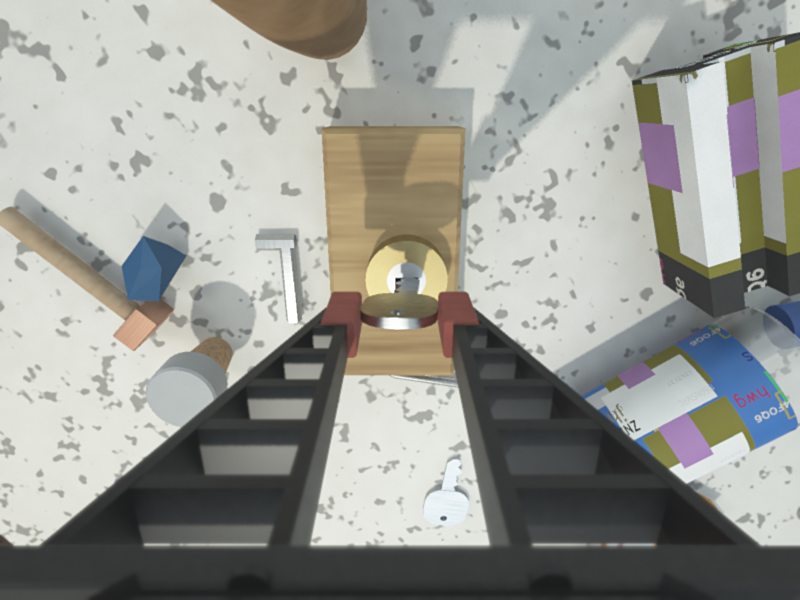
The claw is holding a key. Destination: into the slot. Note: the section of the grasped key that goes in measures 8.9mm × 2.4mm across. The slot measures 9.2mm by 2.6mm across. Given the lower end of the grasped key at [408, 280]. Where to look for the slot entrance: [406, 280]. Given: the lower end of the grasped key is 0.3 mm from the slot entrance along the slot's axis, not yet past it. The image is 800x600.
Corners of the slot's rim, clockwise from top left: [394, 277], [418, 277], [418, 283], [394, 283]

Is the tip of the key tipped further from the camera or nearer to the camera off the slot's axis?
Further

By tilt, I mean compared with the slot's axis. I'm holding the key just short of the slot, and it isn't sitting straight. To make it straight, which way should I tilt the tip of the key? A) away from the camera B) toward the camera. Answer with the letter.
B

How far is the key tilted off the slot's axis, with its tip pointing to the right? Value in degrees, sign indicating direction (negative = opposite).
6

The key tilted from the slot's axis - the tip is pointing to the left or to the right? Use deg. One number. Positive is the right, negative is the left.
6
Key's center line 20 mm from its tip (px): [403, 296]
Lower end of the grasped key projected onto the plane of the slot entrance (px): [408, 280]

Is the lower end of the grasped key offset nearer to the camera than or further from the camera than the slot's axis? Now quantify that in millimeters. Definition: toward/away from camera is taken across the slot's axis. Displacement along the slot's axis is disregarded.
0.3 mm nearer
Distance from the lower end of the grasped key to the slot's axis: 0.9 mm
